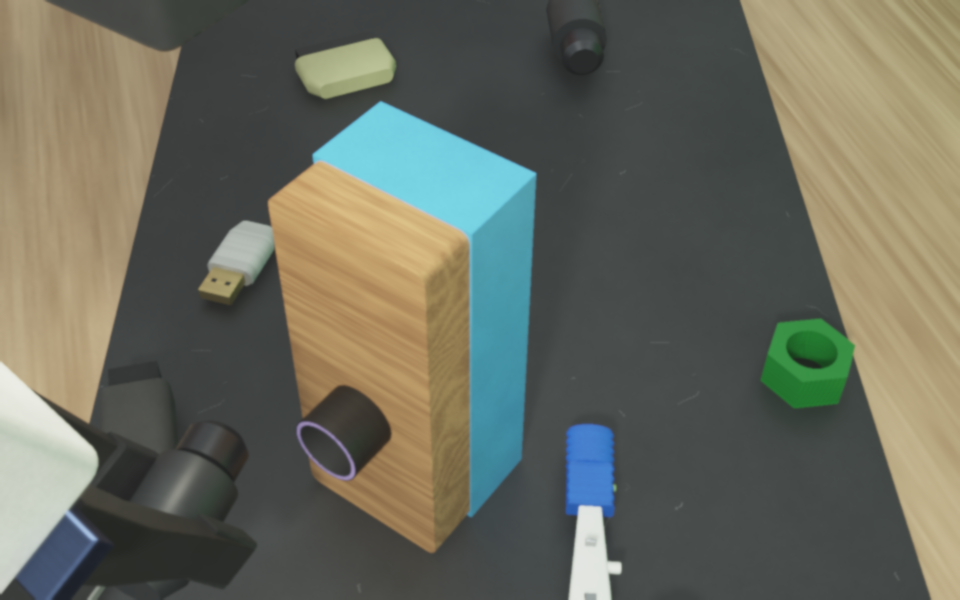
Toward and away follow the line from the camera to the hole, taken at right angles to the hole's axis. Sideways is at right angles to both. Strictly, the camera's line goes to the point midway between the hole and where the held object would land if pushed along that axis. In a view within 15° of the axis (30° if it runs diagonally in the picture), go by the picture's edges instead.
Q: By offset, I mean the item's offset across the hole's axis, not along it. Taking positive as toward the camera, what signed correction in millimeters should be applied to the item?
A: +14 mm

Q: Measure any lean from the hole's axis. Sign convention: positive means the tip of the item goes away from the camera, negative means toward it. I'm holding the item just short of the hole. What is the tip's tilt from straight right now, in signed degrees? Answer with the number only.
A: 5

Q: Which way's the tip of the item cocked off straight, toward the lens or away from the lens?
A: Away

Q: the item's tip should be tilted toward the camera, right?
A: yes

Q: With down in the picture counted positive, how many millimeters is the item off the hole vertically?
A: -22 mm

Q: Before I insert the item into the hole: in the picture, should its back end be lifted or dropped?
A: Lifted
